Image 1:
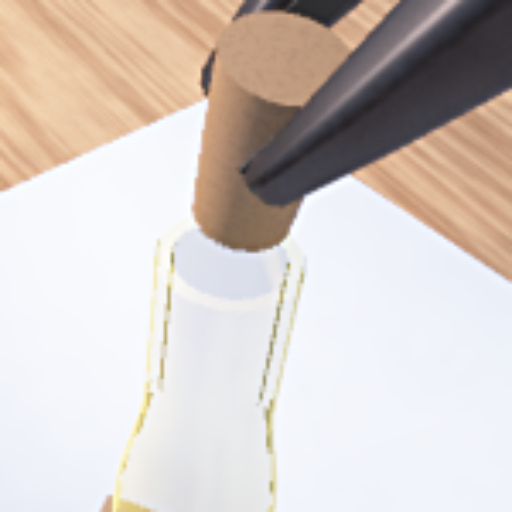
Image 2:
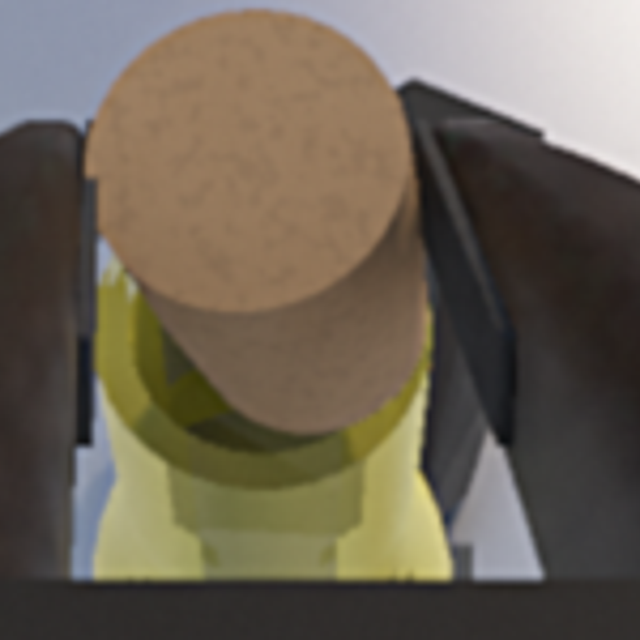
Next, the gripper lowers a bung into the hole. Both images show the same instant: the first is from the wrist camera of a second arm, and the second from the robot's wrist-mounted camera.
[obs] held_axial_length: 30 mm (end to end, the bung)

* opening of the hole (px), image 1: [230, 259]
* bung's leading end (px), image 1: [241, 213]
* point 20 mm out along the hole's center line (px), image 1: [246, 153]
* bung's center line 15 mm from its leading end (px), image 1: [263, 140]
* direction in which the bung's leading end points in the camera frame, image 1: [-0.14, 0.51, 0.85]
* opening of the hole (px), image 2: [260, 326]
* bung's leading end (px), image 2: [310, 319]
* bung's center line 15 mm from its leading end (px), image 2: [280, 243]
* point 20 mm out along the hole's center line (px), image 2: [255, 209]
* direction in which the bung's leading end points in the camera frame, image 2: [0.20, 0.45, 0.87]
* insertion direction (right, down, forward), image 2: [0.06, 0.51, 0.86]
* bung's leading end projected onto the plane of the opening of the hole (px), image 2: [310, 352]
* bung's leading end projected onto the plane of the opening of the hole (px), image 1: [237, 243]
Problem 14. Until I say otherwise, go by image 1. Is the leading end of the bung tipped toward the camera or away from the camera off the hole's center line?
away
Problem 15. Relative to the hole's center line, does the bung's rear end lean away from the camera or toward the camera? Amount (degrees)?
6.3° toward
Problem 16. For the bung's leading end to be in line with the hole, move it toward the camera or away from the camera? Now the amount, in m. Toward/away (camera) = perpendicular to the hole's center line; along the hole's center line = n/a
0.0040 m toward
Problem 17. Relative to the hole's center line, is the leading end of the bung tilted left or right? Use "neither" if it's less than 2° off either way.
left
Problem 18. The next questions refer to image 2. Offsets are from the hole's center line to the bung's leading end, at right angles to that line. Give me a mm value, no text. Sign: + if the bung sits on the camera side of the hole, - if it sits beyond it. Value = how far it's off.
2.0
